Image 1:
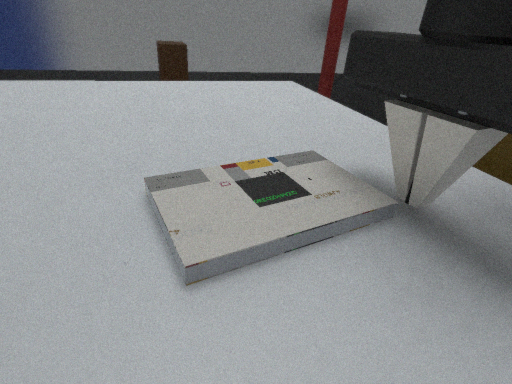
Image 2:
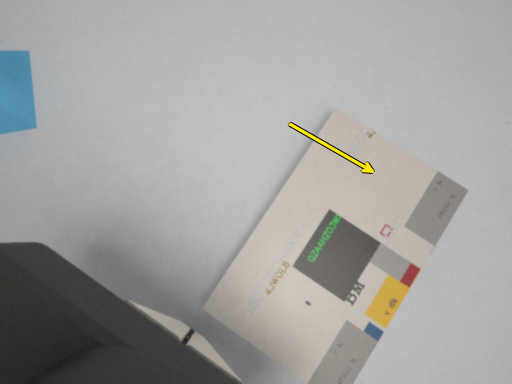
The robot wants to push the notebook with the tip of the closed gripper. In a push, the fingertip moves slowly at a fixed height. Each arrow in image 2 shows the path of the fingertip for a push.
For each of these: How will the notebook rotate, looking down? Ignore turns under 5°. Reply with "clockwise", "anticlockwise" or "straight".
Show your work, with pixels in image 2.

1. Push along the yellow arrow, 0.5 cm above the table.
Center of mass: [335, 247]
Path: [290, 124] to [371, 171]
Looking along the push, its line passes 4.9 cm left of the center of mass.
Pushing on the left turns it clockwise.
Answer: clockwise
